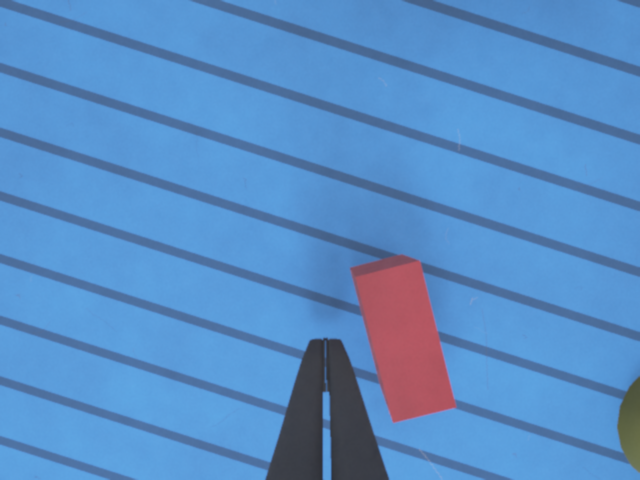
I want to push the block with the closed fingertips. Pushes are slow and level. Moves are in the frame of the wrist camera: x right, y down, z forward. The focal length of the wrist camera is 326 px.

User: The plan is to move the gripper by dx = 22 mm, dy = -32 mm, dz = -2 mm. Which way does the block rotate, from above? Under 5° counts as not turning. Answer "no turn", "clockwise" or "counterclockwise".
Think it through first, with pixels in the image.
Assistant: The push goes from (325, 342) to (374, 271).
In the image, it goes mostly up.
The center of mass is at (397, 330). Projected to the push's height, it's at (394, 325).
The push's line passes left of the center of mass.
Pushing up, left of the center of mass, turns it clockwise.
Answer: clockwise
